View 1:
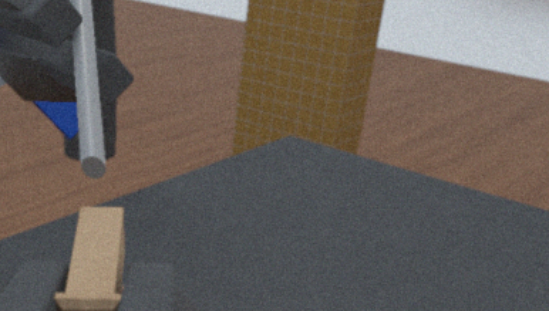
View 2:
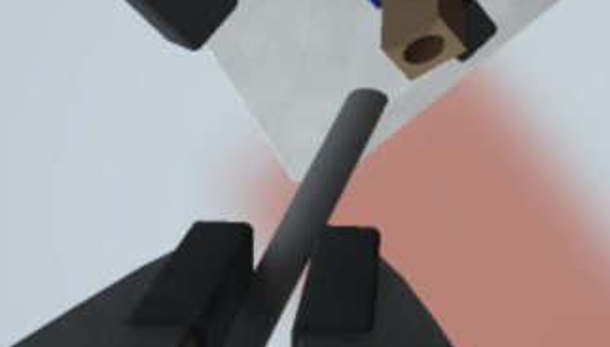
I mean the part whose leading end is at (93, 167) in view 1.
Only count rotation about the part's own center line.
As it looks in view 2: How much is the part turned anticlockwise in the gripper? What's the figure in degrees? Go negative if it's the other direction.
+27
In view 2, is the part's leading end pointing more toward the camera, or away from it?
away
